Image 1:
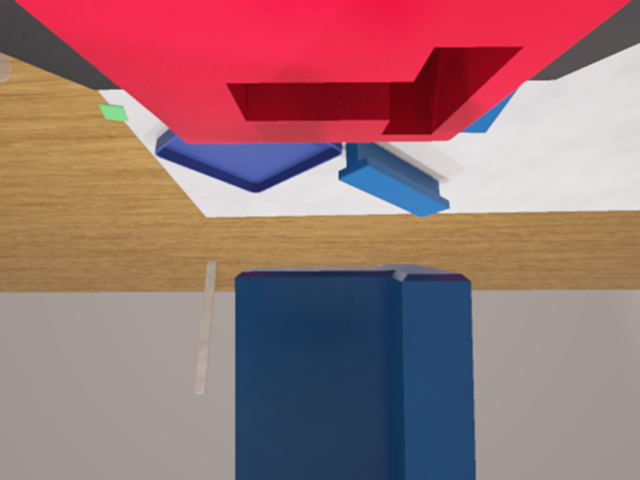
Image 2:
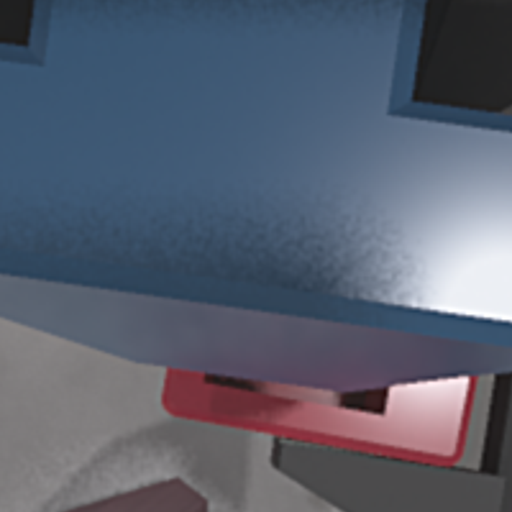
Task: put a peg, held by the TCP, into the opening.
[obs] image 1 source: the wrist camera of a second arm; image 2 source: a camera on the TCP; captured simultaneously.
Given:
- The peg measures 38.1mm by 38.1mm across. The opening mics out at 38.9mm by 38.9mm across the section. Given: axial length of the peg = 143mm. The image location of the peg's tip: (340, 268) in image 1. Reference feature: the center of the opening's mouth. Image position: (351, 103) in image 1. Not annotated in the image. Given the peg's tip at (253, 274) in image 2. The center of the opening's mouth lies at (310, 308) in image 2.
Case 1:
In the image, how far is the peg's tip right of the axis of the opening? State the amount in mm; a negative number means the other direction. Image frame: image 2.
-12
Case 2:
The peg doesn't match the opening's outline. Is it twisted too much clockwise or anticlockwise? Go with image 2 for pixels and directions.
anticlockwise
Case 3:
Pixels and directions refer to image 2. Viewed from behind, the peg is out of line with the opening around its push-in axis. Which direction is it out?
Counterclockwise
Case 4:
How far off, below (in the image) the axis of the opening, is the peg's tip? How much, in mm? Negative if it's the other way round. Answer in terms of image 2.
-4
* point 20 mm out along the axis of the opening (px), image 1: (352, 221)
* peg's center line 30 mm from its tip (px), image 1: (341, 422)
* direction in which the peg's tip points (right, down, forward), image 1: [-0.01, -1.00, 0.04]
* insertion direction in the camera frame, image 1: [-0.01, -1.00, 0.04]
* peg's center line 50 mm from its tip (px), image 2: (252, 227)
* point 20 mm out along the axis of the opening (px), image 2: (316, 298)
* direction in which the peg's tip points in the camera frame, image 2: [0.01, -0.03, 1.00]
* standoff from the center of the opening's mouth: 29 mm
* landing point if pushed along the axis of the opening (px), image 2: (253, 291)
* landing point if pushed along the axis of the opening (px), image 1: (338, 125)
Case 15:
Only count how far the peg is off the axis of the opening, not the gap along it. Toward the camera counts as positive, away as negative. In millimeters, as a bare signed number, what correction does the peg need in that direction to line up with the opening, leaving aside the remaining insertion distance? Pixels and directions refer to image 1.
12
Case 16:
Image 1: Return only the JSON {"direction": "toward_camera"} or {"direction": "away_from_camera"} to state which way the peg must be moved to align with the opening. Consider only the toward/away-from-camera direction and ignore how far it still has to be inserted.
{"direction": "toward_camera"}
